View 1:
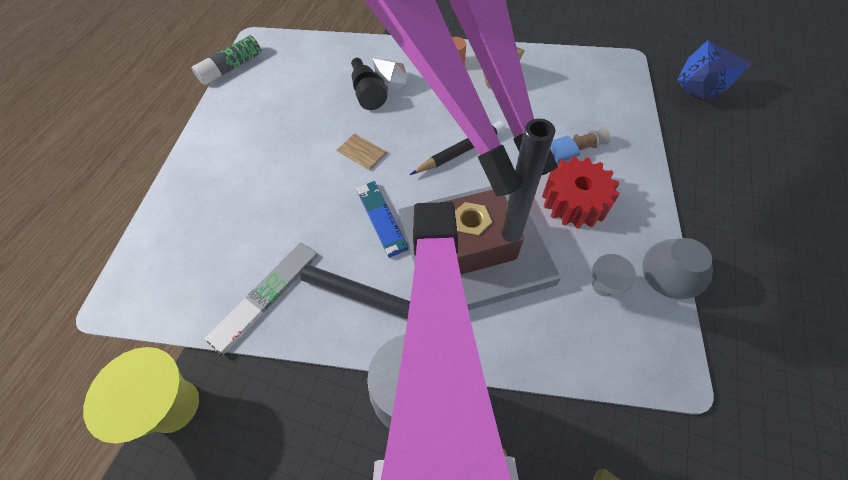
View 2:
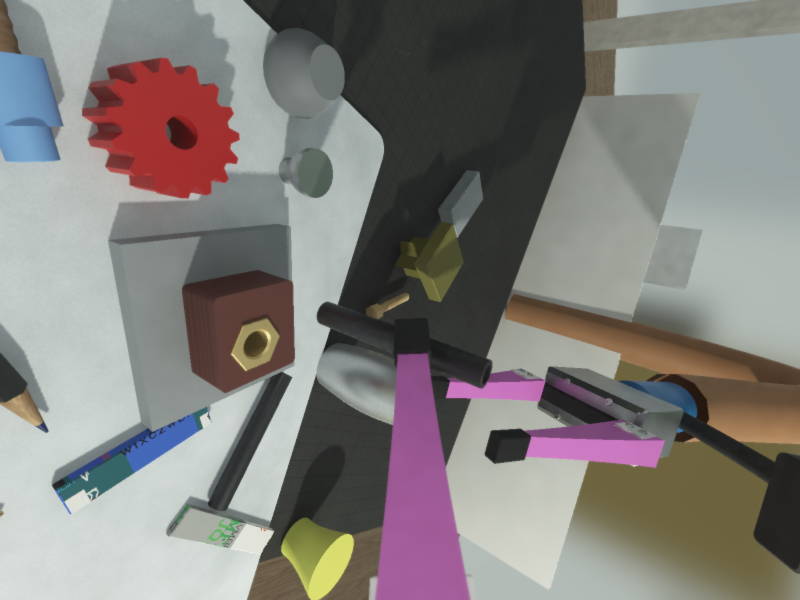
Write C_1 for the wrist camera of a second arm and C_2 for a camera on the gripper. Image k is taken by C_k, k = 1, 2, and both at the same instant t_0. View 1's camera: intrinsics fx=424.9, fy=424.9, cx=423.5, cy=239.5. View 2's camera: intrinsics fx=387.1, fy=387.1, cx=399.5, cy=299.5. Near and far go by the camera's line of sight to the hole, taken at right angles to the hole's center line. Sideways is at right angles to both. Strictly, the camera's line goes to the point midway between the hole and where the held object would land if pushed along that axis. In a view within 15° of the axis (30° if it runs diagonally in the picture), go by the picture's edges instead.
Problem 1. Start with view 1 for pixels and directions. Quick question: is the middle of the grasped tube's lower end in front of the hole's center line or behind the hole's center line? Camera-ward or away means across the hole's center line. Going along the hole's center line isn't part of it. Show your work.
View 1: leading end at (511, 233), hole at (471, 217)
View 2: leading end at (325, 313), hole at (257, 344)
Let g be the gap along the axis, d the offset away from view 1's camera, and s the offset to the right in view 1
s ≈ 25.5 mm
In view 1 it looks -6.1 mm out along the axis: 0.56 g + 0.83 d - 0.07 s = -6.1
In view 2 it looks 20.9 mm out along the axis: 0.67 g - 0.73 d - 0.14 s = 20.9
Solving: g = 17.8 mm, d = -17.2 mm
Final answer: In front
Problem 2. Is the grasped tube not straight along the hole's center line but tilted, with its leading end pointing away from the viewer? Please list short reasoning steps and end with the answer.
If it were straight, the grasped tube would be seen about 33° from end-on
It's seen about 30° from end-on
Its back end leans 33 - 30 = 3° toward the viewer, so its leading end points away from the viewer
Final answer: Yes
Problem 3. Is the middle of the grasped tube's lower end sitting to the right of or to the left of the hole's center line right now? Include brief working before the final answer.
Leading end at (511, 233), hole at (471, 217)
Gap along the axis ≈ 17.8 mm
Pushed straight in, it lands at (507, 248)
Its miss has a component of 40.8 px to the right
Scale that way ≈ 1.6 px/mm
Offset = 40.8 / 1.6 = 25.5 mm
Final answer: Right
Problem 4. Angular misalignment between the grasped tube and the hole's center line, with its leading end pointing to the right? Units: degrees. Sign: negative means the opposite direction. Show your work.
Leading end at (511, 233)
50 mm back along its center line: (525, 182)
If it were straight, that would be at (527, 178)
The difference has a component of 1.0 px to the left
At about 2.14 px/mm, that's 1.0 / 2.14 = 0.5 mm
Its back end leans asin(0.5 / 50) = 1° that way, so its leading end points to the right
Final answer: 1
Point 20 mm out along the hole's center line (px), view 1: (473, 199)
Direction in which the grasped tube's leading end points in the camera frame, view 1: [0.05, 0.47, 0.88]
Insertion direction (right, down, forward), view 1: [0.03, 0.51, 0.86]
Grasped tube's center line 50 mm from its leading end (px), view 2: (409, 345)
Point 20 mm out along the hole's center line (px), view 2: (284, 357)
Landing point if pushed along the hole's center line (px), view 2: (301, 304)
